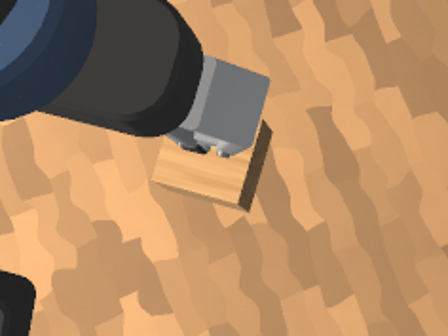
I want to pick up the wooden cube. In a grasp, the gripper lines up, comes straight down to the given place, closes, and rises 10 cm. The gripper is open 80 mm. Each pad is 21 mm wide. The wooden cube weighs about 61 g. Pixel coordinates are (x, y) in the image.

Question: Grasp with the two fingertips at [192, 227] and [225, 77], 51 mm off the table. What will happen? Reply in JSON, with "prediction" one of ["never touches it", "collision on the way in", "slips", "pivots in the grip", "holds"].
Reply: {"prediction": "never touches it"}
